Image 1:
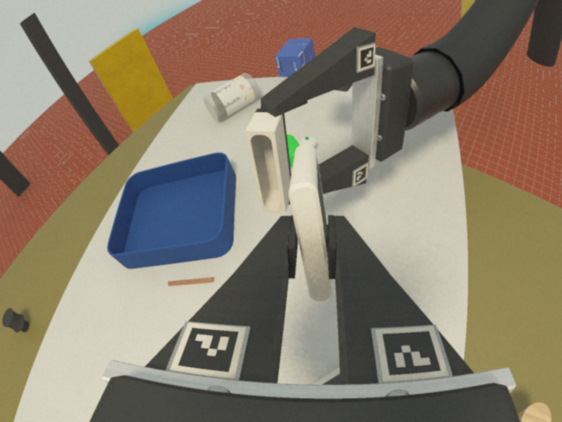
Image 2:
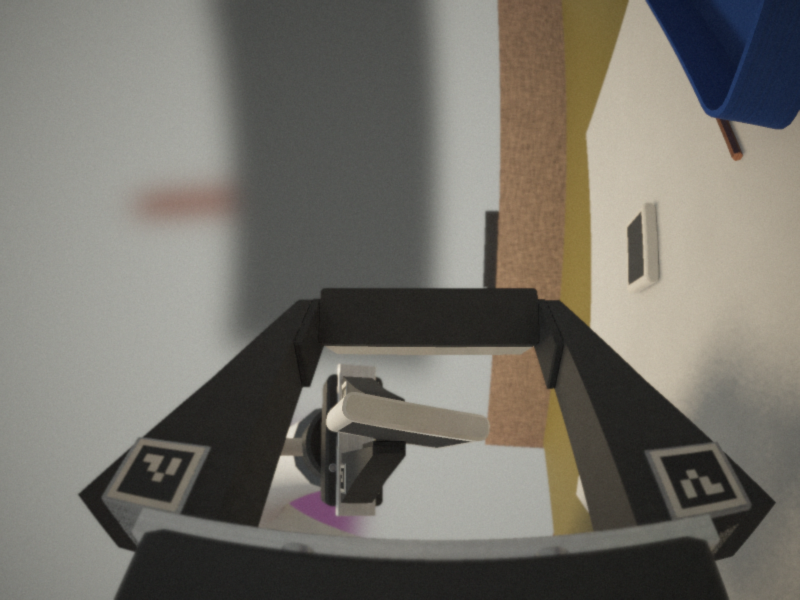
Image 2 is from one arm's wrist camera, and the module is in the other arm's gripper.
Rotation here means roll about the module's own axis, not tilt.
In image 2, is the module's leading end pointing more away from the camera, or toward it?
toward
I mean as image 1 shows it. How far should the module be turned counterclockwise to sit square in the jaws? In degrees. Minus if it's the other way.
-9
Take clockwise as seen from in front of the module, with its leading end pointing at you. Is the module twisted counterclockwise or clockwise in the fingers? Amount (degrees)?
clockwise, 9 deg
